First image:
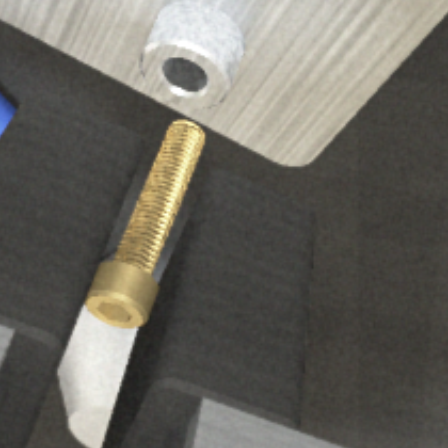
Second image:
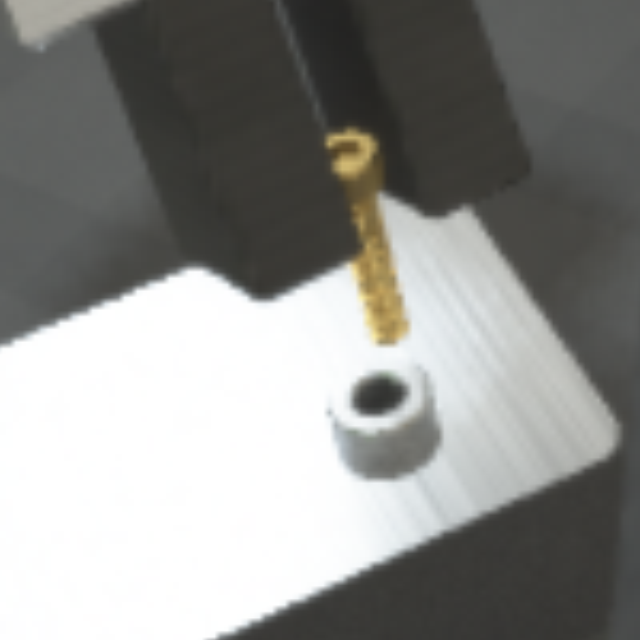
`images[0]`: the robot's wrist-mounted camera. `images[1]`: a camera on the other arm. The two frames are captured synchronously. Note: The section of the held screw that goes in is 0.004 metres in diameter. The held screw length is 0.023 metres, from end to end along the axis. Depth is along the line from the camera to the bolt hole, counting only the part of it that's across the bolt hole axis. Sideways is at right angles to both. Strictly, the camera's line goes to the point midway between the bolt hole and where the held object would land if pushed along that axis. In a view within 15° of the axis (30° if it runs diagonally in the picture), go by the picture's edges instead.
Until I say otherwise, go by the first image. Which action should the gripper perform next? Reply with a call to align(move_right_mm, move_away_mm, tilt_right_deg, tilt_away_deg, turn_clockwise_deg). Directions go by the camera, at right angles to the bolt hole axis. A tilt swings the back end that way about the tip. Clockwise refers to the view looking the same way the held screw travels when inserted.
align(-2.5, 0.0, 1, 0, 0)
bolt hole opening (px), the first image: [183, 77]
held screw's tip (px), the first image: [187, 132]
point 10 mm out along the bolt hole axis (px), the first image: [155, 146]
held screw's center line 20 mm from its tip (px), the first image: [125, 286]
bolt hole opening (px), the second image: [378, 394]
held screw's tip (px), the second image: [389, 331]
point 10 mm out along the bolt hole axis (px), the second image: [360, 320]
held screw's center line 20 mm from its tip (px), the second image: [350, 177]
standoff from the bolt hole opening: 7 mm
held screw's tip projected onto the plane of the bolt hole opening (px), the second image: [400, 381]
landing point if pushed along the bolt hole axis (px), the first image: [205, 87]
